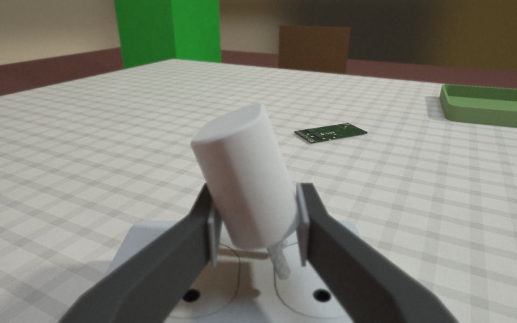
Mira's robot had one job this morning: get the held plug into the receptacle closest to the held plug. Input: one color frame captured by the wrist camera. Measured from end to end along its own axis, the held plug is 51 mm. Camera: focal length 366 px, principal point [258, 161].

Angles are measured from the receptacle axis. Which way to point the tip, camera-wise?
Away from the camera.
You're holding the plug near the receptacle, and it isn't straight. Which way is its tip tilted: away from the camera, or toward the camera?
toward
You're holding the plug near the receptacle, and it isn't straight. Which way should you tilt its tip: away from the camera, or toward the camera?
away
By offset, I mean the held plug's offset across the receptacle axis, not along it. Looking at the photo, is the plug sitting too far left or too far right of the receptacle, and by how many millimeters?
Too far left, 11.8 mm
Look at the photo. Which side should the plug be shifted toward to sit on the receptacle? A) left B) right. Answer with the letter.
B
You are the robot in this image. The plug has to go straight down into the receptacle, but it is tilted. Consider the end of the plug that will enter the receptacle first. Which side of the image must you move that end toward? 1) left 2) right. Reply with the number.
1
